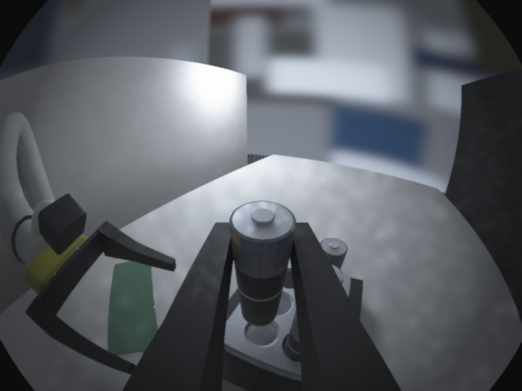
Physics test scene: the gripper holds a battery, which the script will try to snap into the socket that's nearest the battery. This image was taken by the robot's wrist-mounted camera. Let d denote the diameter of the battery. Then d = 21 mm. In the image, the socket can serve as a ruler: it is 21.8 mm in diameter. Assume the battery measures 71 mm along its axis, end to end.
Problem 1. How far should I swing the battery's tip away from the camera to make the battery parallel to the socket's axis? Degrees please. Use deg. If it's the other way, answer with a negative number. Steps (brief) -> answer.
Tip at (259, 310)
50 mm back along its center line: (261, 259)
If it were straight, that would be at (258, 249)
The difference has a component of 9.3 px toward the camera
At about 1.71 px/mm, that's 9.3 / 1.71 = 5.4 mm
Its back end leans asin(5.4 / 50) = 6° that way, so its tip points away from the camera
Final answer: -6
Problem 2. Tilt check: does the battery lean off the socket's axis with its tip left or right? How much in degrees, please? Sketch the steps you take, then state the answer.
Tip at (259, 310)
50 mm back along its center line: (261, 259)
If it were straight, that would be at (258, 249)
The difference has a component of 3.0 px right
At about 2.55 px/mm, that's 3.0 / 2.55 = 1.2 mm
Its back end leans asin(1.2 / 50) = 1° that way, so its tip points left
Final answer: Left, 1 degree
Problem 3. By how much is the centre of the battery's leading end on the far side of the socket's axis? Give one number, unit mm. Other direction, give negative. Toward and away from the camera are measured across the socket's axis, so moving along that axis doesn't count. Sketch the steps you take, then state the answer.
Tip at (259, 310), socket at (262, 331)
Gap along the axis ≈ 30.5 mm
Pushed straight in, it lands at (259, 330)
Its miss has a component of 1.6 px away from the camera
Scale that way ≈ 1.19 px/mm
Offset = 1.6 / 1.19 = 1.3 mm
Final answer: 1.3
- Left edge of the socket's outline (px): (246, 331)
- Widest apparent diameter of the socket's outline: 31 px
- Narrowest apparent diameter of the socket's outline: 26 px
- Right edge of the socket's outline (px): (277, 331)
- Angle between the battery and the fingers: 88 degrees
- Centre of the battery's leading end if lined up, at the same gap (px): (262, 312)
